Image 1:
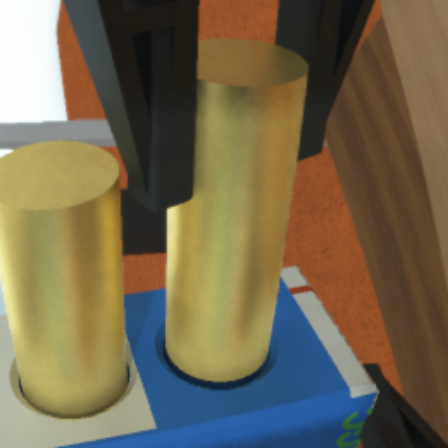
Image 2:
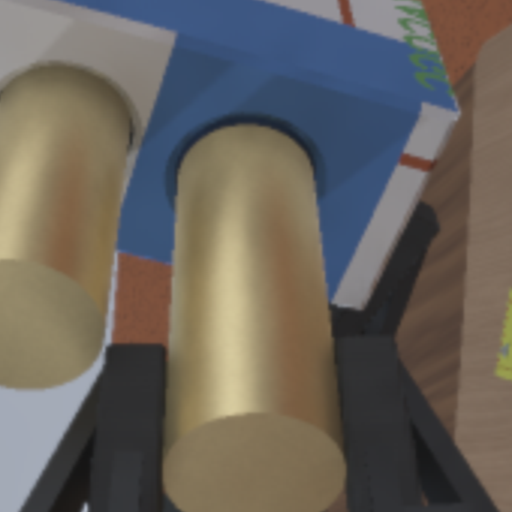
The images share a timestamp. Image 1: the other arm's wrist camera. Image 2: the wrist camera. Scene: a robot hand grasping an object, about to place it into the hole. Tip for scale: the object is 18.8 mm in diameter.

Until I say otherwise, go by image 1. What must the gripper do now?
It's lined up and straight, so push it straight in.
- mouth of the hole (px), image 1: (217, 343)
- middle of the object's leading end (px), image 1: (217, 343)
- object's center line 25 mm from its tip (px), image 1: (226, 229)
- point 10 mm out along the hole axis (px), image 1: (220, 302)
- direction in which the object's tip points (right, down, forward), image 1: [0.00, 0.78, 0.63]
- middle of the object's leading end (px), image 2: (245, 183)
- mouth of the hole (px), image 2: (245, 182)
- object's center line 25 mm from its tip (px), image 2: (249, 300)
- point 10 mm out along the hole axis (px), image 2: (247, 225)
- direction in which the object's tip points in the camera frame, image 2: [0.01, -0.56, 0.83]
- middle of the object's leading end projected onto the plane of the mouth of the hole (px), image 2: (245, 182)
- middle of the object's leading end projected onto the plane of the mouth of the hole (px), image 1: (217, 343)
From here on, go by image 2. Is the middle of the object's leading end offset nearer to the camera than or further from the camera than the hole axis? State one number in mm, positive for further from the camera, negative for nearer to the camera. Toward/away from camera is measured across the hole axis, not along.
0.0
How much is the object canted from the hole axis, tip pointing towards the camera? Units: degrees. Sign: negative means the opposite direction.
0
